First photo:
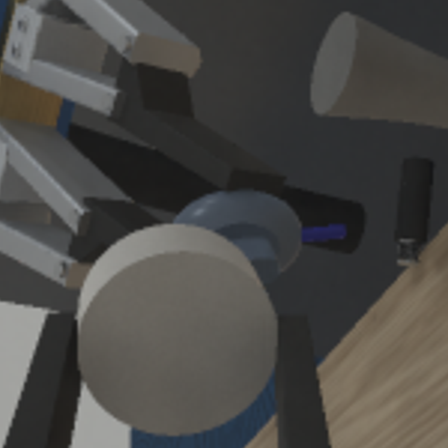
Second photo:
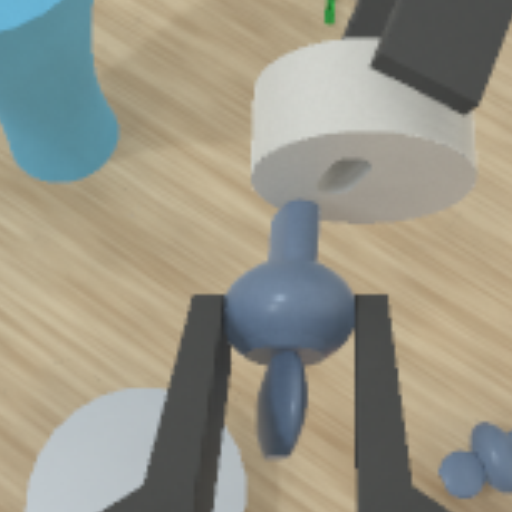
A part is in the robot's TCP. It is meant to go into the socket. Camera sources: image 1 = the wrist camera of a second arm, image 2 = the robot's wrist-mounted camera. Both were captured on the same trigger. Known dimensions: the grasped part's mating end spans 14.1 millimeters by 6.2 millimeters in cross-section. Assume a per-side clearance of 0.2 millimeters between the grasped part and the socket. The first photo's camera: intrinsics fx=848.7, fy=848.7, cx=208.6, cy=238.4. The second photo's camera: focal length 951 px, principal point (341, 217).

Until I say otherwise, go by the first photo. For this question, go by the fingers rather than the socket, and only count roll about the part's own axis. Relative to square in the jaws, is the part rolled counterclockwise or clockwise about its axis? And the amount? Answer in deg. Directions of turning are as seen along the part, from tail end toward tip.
clockwise, 22 degrees
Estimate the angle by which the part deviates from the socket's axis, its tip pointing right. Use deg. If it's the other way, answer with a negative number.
-3
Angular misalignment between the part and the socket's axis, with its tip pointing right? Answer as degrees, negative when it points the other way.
-3
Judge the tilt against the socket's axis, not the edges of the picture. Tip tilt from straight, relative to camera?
2° away from the camera.
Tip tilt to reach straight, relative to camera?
2° toward the camera.
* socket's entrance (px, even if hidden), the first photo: (165, 294)
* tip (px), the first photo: (246, 273)
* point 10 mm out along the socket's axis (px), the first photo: (161, 275)
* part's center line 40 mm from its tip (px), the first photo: (224, 207)
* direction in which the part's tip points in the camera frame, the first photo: [0.10, 0.37, -0.93]
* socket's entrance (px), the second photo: (343, 176)
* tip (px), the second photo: (295, 212)
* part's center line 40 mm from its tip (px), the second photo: (278, 442)
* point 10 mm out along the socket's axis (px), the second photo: (343, 233)
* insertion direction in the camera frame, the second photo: [0.00, -0.93, 0.37]
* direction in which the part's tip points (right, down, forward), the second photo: [0.05, -0.93, 0.36]
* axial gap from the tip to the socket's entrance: 0 mm
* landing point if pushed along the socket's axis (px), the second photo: (295, 210)
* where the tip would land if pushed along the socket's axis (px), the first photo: (247, 273)
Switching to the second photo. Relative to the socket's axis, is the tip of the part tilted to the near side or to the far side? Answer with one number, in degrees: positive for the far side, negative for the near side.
-1
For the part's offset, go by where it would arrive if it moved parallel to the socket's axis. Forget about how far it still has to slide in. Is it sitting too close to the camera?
No
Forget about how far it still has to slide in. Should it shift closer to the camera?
Yes
